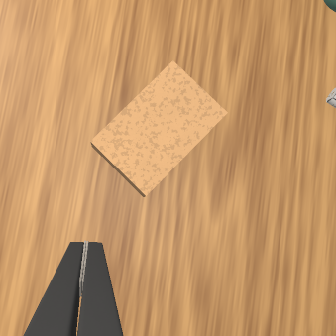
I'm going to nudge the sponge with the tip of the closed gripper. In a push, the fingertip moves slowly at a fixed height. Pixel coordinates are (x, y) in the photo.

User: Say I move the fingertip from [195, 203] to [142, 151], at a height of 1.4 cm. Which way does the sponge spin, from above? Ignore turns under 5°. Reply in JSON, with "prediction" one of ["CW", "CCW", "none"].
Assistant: {"prediction": "CW"}
